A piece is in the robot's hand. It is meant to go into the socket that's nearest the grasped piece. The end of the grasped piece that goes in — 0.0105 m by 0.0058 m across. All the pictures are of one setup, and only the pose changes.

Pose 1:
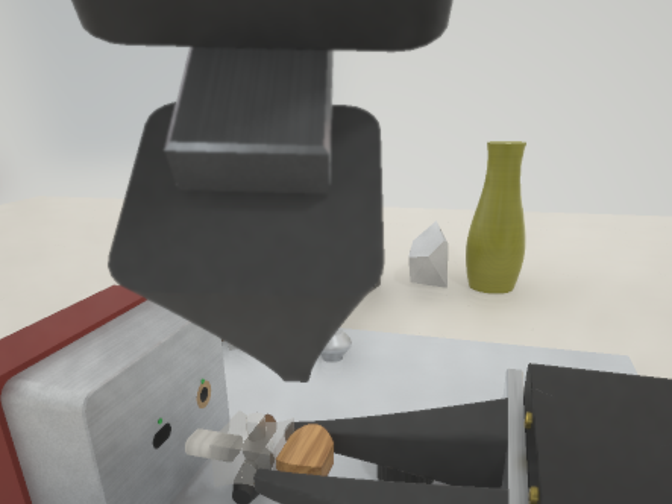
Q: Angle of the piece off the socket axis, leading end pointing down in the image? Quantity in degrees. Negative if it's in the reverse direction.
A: 0

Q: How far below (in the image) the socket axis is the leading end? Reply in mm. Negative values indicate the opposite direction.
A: 0.0

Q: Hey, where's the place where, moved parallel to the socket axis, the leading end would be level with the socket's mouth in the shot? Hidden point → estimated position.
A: (162, 435)

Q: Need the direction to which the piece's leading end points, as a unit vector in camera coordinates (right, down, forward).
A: [-0.96, -0.10, 0.27]

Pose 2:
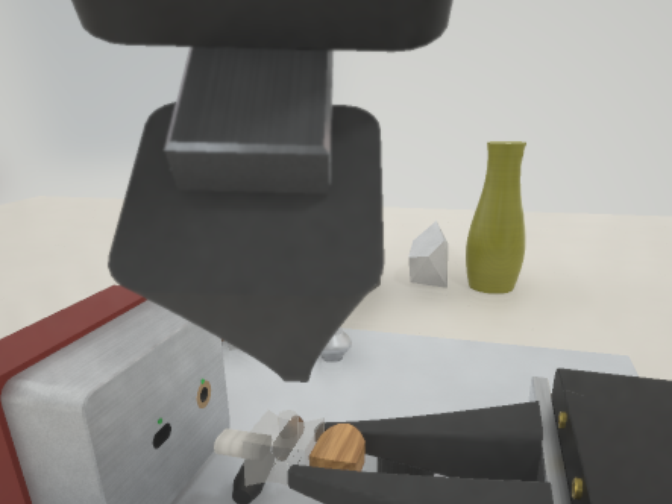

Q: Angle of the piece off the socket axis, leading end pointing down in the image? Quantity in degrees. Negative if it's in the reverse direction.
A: 1

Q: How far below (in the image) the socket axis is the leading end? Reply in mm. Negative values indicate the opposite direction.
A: -1.7

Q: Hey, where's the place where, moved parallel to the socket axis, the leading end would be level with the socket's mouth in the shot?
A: (164, 431)

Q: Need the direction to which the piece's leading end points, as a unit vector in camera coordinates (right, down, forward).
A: [-0.96, -0.09, 0.25]

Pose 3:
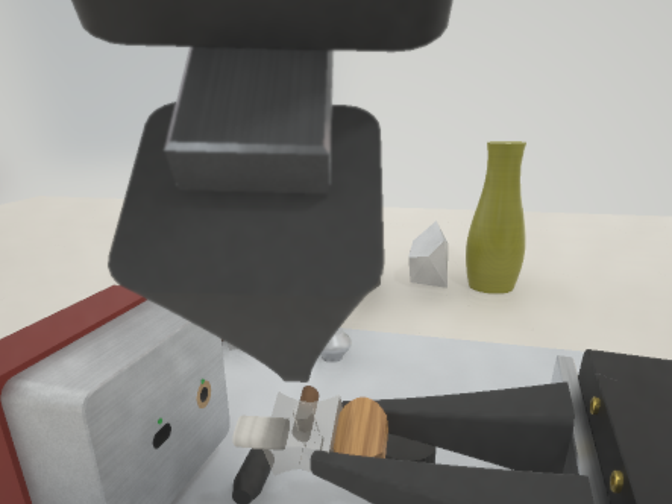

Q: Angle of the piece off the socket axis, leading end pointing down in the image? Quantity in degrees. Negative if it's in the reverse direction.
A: 5

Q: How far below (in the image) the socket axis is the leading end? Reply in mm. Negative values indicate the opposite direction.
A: -5.6

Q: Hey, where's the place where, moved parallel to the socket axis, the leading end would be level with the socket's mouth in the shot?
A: (158, 417)

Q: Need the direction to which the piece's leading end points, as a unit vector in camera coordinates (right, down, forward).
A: [-0.98, -0.02, 0.21]

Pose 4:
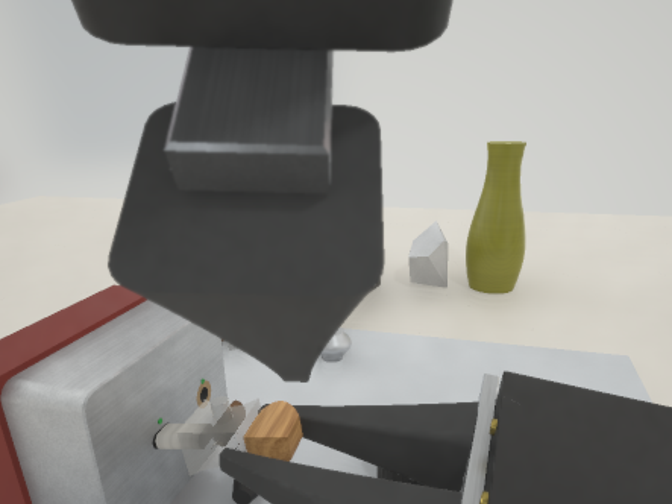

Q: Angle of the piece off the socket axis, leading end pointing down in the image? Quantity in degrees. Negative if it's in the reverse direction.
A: 8

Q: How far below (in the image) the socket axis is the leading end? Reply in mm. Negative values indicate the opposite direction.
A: 0.0

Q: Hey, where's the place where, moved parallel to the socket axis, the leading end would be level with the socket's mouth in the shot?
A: (162, 435)

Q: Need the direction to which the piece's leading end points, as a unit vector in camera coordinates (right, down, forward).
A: [-0.97, 0.05, 0.26]

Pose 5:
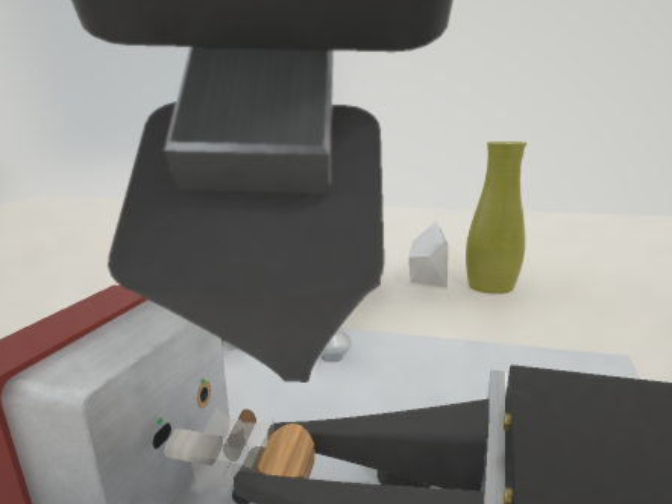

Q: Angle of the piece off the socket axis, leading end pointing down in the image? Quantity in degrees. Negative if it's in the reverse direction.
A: 0

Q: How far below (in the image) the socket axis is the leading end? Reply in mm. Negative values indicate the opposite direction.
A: 1.6

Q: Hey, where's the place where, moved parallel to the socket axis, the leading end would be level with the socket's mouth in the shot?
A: (156, 439)

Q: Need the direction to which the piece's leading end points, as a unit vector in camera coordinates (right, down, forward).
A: [-0.97, -0.12, 0.20]

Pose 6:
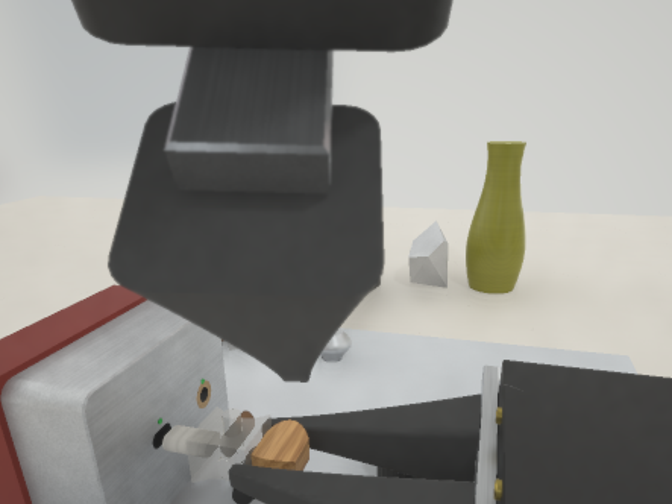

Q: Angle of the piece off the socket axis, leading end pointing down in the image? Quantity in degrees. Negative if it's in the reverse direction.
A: 0

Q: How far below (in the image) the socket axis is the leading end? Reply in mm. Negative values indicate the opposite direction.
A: 0.0

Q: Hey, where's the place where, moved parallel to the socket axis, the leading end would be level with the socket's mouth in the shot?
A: (162, 435)

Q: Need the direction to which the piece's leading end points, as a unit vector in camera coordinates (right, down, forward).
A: [-0.96, -0.10, 0.26]

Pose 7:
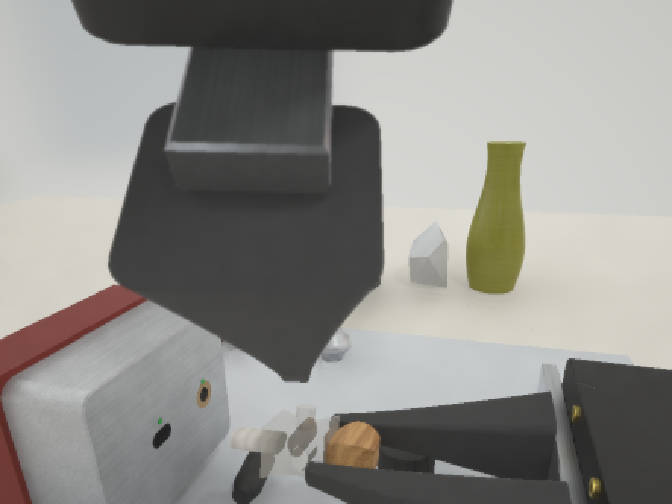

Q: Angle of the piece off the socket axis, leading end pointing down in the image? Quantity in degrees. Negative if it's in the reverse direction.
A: 2

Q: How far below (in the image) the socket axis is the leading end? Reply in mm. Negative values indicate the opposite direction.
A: -3.7

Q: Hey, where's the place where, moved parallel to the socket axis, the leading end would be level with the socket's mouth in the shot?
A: (168, 425)

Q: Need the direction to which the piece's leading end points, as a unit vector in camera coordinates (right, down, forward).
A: [-0.97, -0.08, 0.23]

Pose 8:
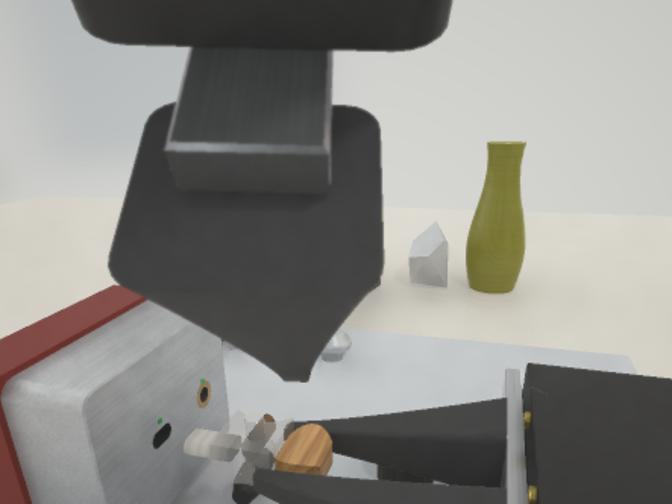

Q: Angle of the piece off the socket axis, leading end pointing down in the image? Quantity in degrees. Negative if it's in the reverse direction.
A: 0

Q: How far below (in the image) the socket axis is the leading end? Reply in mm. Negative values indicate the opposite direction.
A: 0.0

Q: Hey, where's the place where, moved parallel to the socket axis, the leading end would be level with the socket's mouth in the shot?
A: (162, 435)

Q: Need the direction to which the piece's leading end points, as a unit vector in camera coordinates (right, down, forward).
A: [-0.96, -0.10, 0.27]
